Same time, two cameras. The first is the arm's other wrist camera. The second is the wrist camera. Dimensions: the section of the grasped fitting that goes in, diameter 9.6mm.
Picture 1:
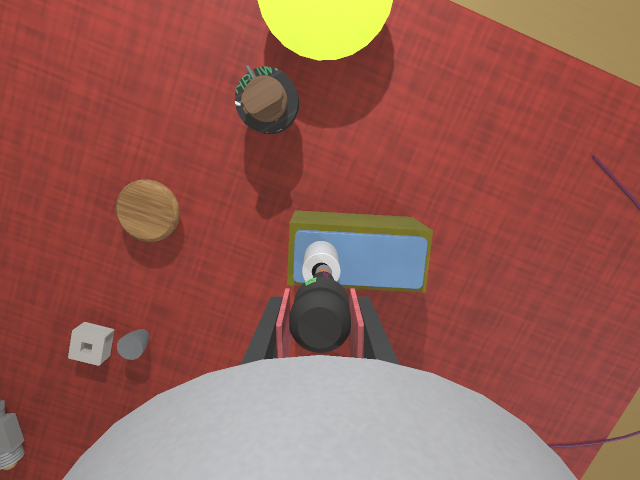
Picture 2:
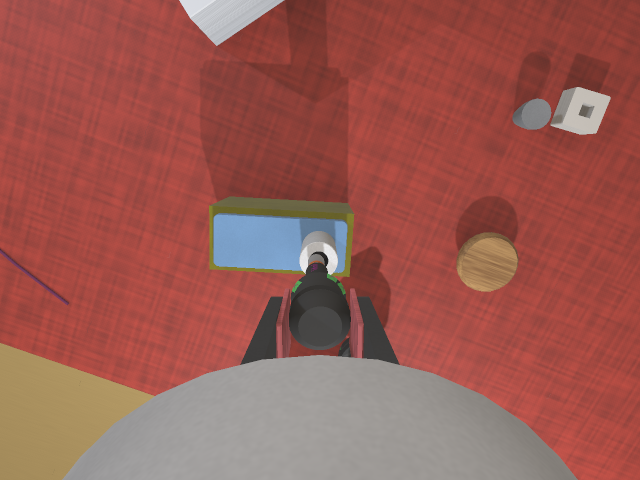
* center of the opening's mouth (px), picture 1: (321,271)
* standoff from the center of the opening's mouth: 1.8 mm
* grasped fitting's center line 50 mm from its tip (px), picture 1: (321,300)
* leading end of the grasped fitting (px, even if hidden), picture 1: (323,272)
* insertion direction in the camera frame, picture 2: [0.00, -0.21, 0.98]
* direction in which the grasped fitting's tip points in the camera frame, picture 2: [-0.03, -0.25, 0.97]
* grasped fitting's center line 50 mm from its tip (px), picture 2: (318,295)

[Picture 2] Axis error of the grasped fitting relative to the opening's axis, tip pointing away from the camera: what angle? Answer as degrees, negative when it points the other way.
-2.0

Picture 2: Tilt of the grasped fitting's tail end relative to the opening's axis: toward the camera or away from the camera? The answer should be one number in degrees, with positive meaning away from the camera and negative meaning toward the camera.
2.0
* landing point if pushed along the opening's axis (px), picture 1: (323,271)
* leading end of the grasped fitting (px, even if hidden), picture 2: (316,261)

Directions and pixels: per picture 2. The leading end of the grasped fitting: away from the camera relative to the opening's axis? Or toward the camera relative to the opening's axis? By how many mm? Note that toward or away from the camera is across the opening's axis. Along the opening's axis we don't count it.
away, 0.2 mm
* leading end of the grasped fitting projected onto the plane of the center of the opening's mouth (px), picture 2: (316,261)
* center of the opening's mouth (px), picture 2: (318,260)
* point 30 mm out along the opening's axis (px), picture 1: (321,289)

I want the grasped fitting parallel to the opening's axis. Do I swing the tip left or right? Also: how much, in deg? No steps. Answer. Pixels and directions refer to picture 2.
right, 1.7 degrees

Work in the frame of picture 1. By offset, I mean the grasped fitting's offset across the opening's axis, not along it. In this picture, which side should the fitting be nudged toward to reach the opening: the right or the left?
It should be nudged toward the left.

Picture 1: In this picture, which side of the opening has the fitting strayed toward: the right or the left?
It has strayed toward the right.

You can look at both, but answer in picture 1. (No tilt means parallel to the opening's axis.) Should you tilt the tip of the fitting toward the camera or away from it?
toward

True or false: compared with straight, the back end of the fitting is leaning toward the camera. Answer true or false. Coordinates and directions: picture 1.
true
